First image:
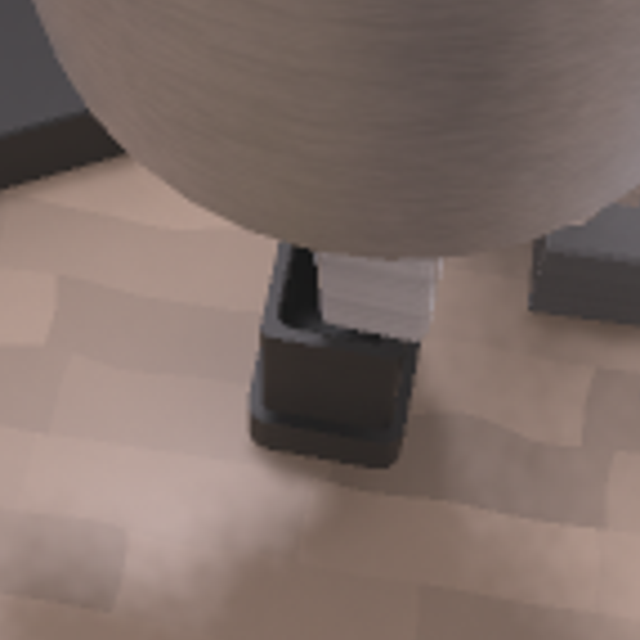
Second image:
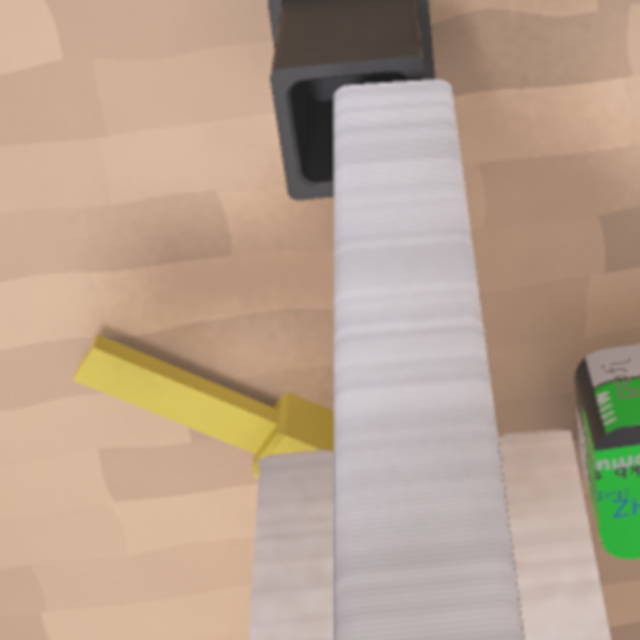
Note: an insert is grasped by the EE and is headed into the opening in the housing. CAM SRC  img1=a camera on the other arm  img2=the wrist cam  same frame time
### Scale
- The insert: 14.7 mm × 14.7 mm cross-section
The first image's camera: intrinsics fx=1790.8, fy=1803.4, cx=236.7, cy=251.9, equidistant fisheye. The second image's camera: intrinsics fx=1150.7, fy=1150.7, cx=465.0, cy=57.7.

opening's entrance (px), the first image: (343, 283)
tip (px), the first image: (383, 280)
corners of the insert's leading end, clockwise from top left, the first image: (342, 218), (447, 240), (425, 344), (318, 321)
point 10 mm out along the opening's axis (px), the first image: (345, 248)
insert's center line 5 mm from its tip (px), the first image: (384, 270)
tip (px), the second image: (395, 128)
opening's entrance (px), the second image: (354, 130)
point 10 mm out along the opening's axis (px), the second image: (354, 169)
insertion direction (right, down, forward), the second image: [-0.09, -0.42, 0.90]
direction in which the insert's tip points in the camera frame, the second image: [-0.09, -0.60, 0.80]
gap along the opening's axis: 2 mm
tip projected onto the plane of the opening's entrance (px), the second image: (395, 121)
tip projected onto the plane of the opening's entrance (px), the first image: (382, 286)

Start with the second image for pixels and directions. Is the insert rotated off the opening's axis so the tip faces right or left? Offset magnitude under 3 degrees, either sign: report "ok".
ok

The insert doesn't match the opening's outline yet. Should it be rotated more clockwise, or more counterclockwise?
It should be rotated more counterclockwise.

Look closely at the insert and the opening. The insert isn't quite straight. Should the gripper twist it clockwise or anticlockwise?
anticlockwise

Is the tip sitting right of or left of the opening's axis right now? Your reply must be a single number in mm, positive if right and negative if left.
+5

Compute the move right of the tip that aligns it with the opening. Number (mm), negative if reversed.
-5

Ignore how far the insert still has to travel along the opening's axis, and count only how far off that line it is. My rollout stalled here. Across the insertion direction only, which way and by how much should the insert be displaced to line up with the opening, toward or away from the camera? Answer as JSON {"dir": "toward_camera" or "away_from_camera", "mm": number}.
{"dir": "away_from_camera", "mm": 1}

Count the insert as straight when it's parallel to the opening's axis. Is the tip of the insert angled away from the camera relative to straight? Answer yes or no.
no
